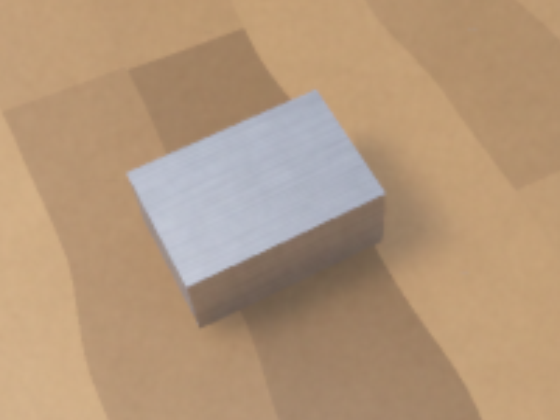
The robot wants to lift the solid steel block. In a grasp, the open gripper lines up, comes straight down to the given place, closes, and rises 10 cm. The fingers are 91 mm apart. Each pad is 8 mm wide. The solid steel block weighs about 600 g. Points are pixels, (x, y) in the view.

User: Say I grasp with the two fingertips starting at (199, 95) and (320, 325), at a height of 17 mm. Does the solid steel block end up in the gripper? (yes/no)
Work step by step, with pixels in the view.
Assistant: Way in: clear.
The fingers overlap it by 11 mm from their tips.
Width at the pads: 43 mm
Once gripped, the pads press on it head-on.
Weight: about 600 g
Center of mass: (258, 208), 1 mm horizontally from the middle of where it's gripped
The pads can hold that.
Answer: yes
